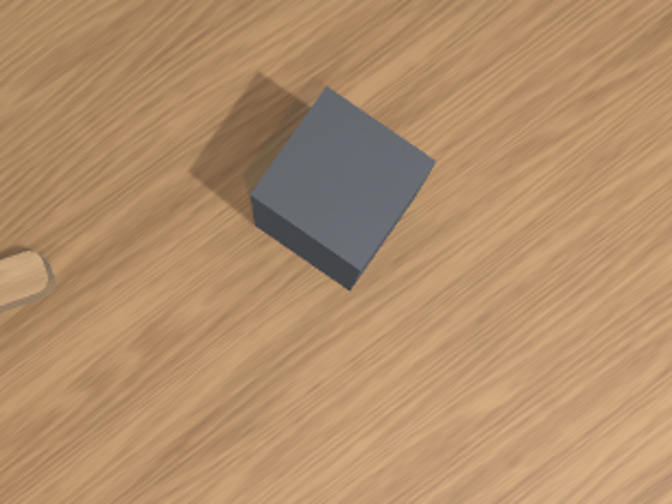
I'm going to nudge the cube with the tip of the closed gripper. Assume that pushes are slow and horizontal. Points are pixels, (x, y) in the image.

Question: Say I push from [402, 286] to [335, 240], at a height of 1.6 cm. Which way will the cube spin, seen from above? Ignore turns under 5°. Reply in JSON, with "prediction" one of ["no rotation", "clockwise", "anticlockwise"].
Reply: {"prediction": "clockwise"}
